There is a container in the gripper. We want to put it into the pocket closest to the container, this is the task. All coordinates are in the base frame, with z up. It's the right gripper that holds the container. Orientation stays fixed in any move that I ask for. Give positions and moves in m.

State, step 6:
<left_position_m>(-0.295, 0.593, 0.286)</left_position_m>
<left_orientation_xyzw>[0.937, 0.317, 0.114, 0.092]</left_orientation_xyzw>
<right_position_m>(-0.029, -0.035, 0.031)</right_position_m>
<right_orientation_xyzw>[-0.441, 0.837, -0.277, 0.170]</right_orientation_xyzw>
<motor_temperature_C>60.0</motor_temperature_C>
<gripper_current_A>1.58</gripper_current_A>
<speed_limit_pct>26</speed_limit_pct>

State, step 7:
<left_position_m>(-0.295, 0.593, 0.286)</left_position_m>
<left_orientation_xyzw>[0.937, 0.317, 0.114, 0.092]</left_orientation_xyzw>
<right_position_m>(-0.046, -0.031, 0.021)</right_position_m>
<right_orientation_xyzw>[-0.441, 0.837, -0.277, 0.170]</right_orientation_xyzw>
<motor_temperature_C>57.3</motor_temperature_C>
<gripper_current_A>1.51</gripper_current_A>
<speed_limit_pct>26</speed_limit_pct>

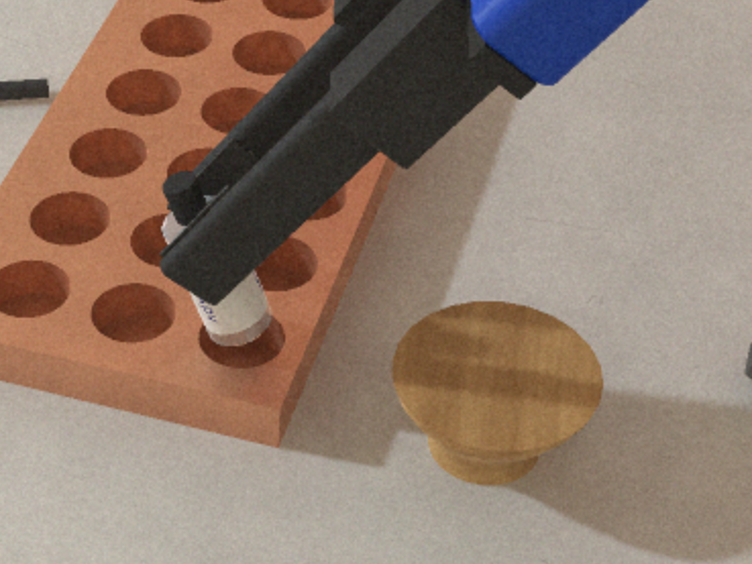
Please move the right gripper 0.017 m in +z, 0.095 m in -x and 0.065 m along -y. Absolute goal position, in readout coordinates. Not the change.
(-0.141, -0.096, 0.038)

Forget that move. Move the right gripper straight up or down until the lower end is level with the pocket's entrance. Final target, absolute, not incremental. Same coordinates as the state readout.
(-0.046, -0.031, 0.016)

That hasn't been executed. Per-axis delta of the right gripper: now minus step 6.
(-0.017, 0.004, -0.010)
